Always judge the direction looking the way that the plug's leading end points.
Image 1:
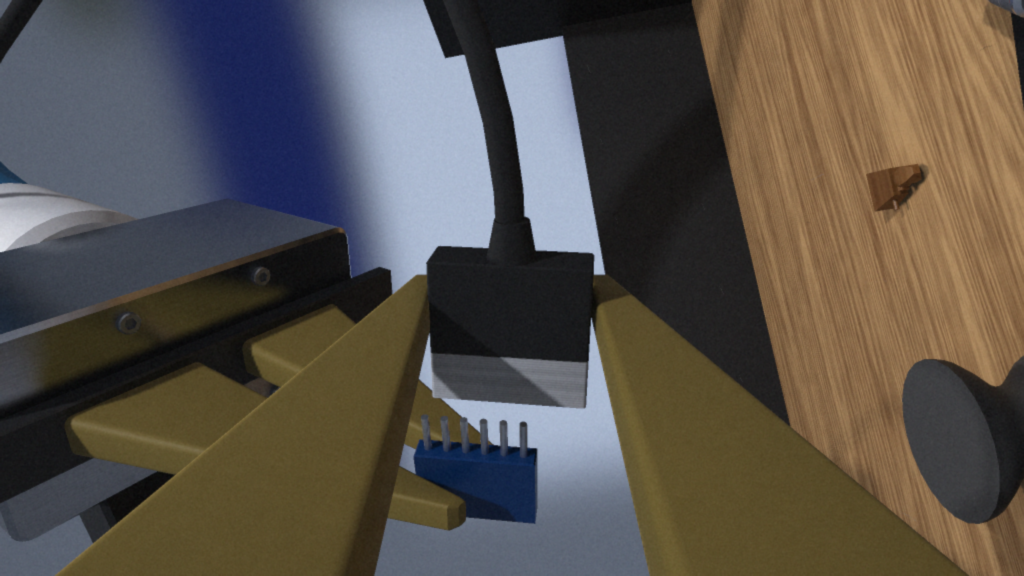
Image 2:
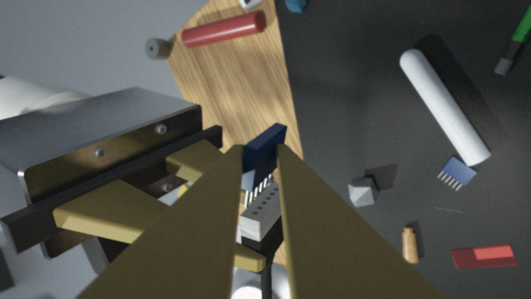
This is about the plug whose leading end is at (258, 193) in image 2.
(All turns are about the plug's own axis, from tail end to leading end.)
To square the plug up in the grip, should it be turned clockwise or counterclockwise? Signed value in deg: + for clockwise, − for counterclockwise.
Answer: -27.4

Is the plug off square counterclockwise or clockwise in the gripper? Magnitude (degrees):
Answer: 27.4 degrees clockwise
